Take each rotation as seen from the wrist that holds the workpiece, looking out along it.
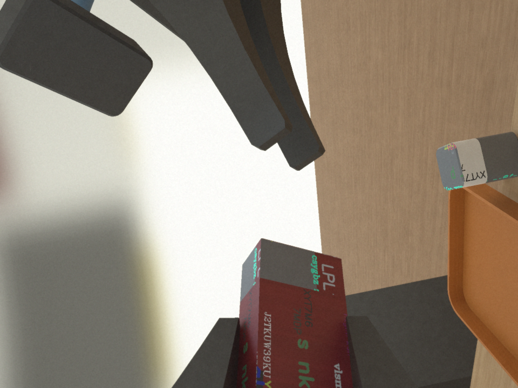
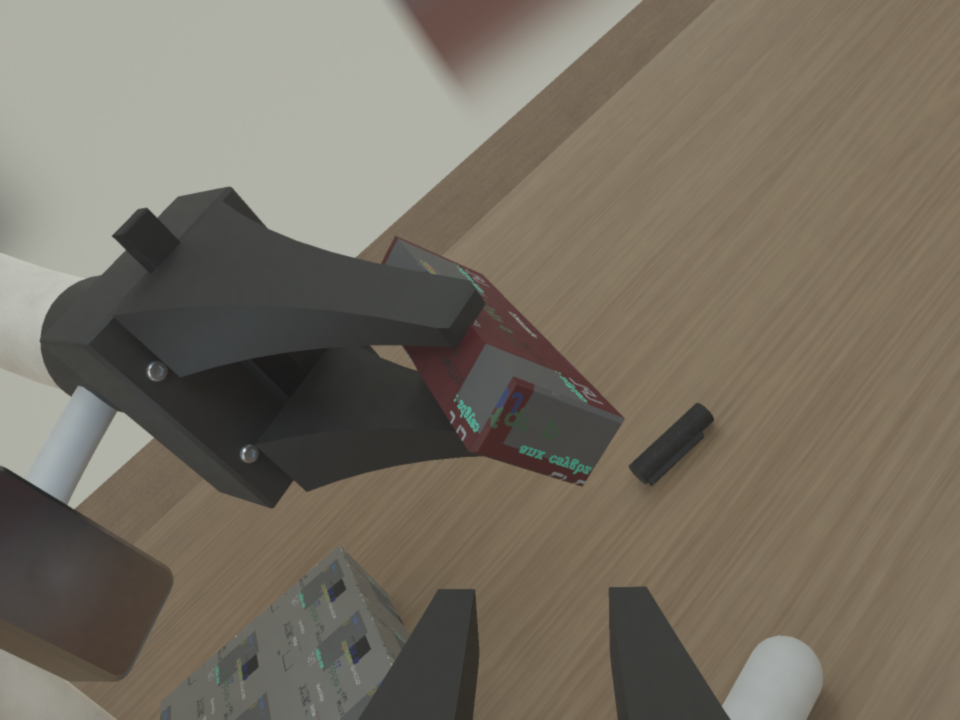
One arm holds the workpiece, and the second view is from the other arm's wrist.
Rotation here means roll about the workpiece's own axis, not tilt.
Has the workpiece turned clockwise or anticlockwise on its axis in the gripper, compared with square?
Clockwise
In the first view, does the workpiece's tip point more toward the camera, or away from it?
Away
